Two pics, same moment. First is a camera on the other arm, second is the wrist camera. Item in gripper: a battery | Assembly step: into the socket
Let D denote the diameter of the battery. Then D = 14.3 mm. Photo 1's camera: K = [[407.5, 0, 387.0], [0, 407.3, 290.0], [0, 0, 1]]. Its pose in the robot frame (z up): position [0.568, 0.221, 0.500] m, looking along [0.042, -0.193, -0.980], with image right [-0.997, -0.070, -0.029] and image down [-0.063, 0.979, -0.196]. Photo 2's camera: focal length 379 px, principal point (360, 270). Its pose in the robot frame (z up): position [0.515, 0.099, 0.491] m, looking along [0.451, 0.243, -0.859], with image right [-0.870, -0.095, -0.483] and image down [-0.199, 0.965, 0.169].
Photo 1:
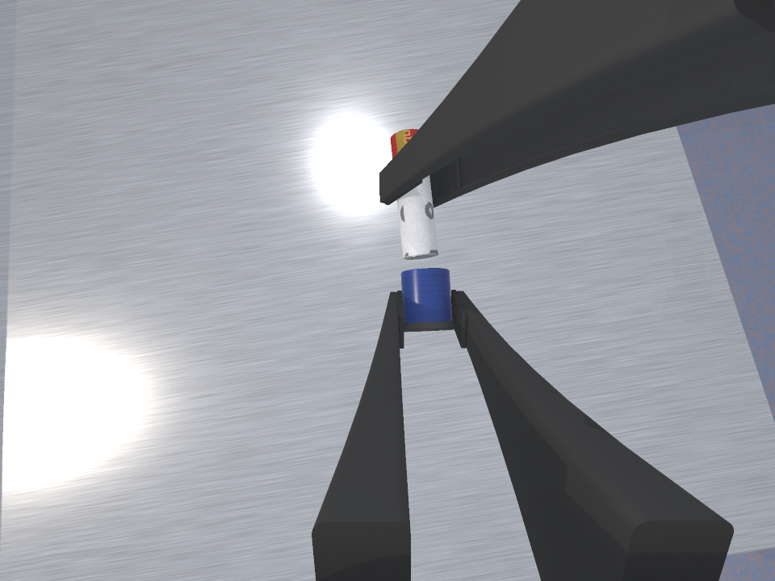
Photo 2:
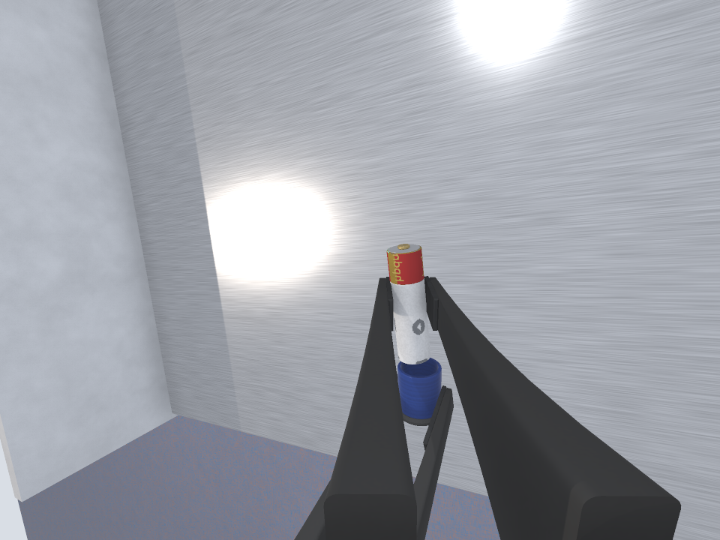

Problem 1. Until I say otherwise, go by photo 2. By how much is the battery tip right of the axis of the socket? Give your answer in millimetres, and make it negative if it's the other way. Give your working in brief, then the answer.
Tip at (414, 356), socket at (419, 366)
Gap along the axis ≈ 5.6 mm
Pushed straight in, it lands at (414, 367)
Its miss has a component of 4.7 px left
Scale that way ≈ 2.24 px/mm
Offset = 4.7 / 2.24 = 2.1 mm
So: -2.1
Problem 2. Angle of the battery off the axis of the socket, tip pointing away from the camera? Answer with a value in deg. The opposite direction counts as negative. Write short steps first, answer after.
If it were straight, the battery would be seen about 60° from end-on
It's seen about 59° from end-on
Its rear end leans 60 - 59 = 1° toward the camera, so its tip points away from the camera
So: +1
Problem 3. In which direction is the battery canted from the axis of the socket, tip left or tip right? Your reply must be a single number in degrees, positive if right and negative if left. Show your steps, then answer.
Tip at (414, 356)
50 mm back along its center line: (403, 248)
If it were straight, that would be at (412, 247)
The difference has a component of 8.4 px left
At about 2.47 px/mm, that's 8.4 / 2.47 = 3.4 mm
Its rear end leans asin(3.4 / 50) = 4° that way, so its tip points right
So: +4
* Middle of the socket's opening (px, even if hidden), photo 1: (425, 271)
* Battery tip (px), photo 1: (420, 257)
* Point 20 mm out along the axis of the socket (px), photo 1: (422, 223)
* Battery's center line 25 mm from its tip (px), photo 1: (414, 196)
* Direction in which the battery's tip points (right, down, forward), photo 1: [0.10, 0.99, -0.04]
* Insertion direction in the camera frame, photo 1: [0.04, 1.00, -0.08]
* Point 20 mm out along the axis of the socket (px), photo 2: (418, 325)
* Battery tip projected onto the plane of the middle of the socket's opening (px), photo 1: (421, 270)
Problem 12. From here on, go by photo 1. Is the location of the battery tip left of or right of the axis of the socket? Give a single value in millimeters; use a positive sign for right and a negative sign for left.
-1.4
